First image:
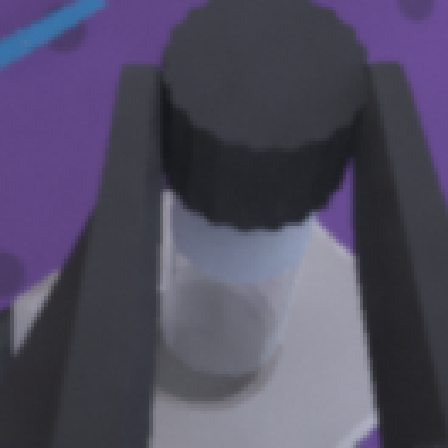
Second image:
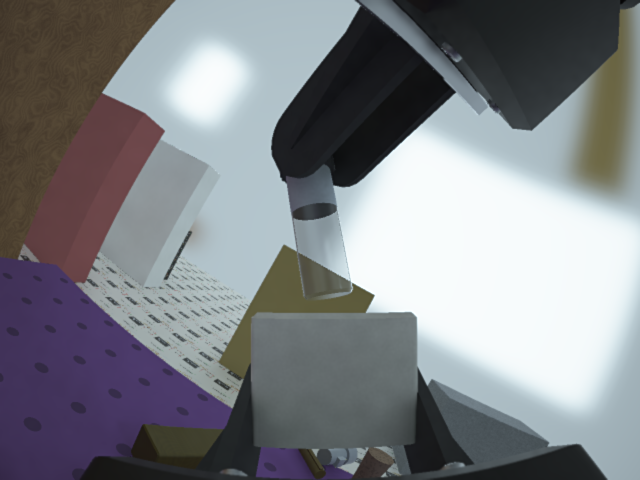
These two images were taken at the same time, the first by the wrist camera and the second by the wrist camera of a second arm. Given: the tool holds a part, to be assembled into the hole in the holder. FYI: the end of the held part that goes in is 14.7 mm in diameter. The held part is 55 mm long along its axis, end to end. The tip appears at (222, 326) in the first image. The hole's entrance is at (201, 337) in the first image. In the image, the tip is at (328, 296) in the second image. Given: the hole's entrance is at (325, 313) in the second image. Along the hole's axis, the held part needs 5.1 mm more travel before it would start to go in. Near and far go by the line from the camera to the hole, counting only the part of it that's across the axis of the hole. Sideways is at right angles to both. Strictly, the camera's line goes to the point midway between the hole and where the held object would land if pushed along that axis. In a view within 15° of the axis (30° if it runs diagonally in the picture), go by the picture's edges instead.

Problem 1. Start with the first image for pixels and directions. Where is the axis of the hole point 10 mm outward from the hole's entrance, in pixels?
(213, 316)

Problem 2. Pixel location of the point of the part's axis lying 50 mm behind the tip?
(261, 97)

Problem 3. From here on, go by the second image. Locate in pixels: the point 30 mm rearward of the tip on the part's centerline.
(312, 203)

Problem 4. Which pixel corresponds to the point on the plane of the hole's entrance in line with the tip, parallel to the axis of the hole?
(328, 313)

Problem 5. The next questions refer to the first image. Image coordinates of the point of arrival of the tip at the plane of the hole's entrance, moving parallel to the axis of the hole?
(216, 337)

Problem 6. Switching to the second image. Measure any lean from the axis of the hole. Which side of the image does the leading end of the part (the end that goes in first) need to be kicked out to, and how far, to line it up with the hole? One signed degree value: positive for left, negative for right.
9°

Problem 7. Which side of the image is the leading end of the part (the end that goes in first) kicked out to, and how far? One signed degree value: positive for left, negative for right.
-9°

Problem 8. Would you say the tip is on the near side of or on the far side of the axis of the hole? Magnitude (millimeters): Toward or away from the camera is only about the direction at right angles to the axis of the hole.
far side, 1 mm

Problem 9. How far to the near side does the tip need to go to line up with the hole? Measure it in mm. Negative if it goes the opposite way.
1

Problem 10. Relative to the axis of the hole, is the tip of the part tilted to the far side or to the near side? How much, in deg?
near side, 3°

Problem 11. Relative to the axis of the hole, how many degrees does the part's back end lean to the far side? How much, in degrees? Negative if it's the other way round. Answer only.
3

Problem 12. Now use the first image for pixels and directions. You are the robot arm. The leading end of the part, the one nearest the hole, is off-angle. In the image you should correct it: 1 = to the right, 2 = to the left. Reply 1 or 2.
2

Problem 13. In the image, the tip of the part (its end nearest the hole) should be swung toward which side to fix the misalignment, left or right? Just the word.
left
